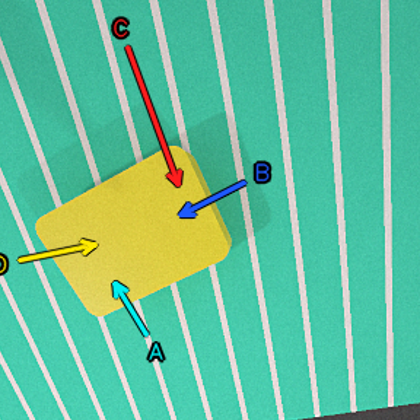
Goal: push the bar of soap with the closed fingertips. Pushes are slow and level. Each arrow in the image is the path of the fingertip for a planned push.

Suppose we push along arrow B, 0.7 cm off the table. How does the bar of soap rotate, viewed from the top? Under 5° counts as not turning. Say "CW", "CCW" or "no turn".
no turn
